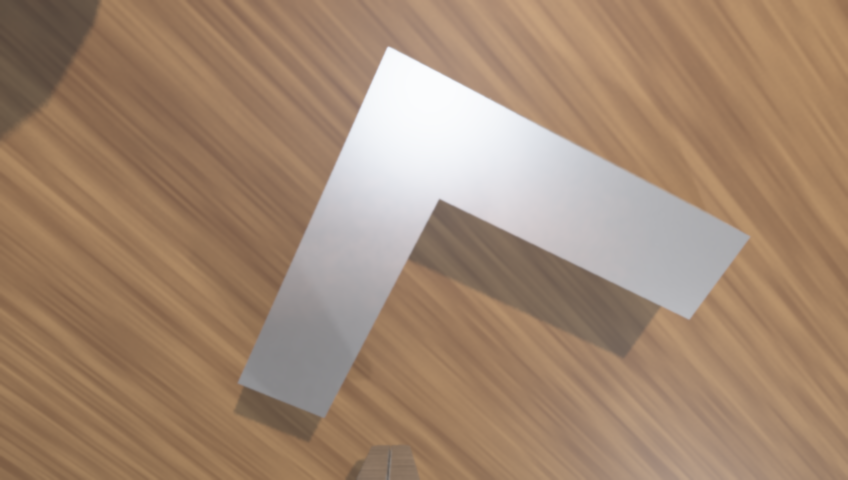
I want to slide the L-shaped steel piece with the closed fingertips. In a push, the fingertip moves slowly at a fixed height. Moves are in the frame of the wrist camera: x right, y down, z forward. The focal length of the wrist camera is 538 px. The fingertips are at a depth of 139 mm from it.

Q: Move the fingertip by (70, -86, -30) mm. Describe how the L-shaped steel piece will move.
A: It slides, and turns counterclockwise by about 40° (seen from above).
